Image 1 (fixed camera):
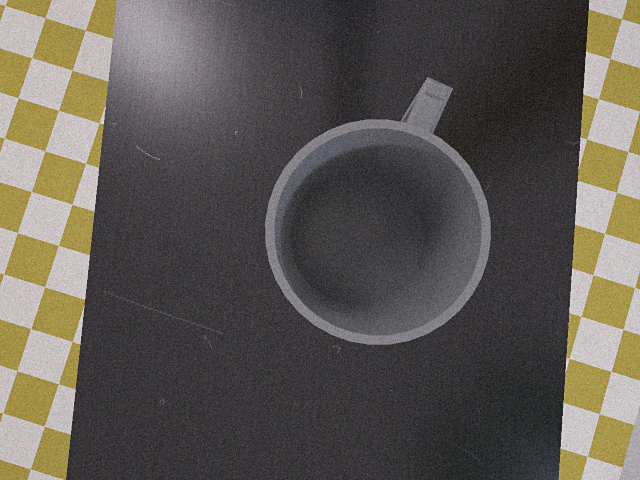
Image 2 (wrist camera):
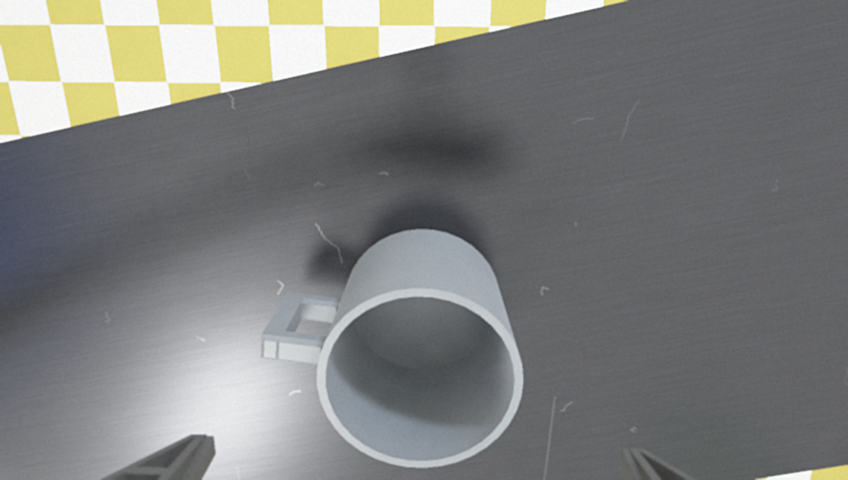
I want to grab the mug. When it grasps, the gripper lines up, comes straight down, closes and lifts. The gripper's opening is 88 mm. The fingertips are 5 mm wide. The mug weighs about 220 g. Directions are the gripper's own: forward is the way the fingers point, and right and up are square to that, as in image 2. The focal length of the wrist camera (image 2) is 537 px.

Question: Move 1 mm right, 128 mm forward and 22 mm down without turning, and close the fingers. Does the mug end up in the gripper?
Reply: Yes.

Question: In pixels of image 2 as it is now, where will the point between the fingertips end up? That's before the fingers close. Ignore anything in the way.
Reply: (425, 298)

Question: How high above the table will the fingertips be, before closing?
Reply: 50 mm

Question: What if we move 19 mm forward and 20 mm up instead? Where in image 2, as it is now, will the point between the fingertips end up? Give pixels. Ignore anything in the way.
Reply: (421, 327)

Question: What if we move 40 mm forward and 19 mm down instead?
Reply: (418, 412)

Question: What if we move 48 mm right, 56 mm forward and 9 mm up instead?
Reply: (577, 309)
